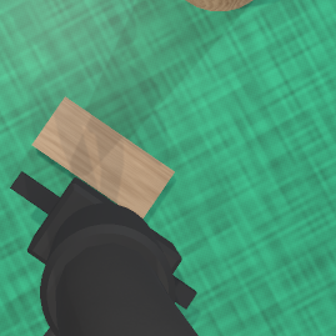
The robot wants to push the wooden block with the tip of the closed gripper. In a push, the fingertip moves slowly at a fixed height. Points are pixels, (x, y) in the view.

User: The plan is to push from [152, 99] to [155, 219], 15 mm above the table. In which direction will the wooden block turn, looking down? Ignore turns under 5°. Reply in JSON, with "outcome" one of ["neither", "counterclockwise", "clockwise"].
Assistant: {"outcome": "clockwise"}
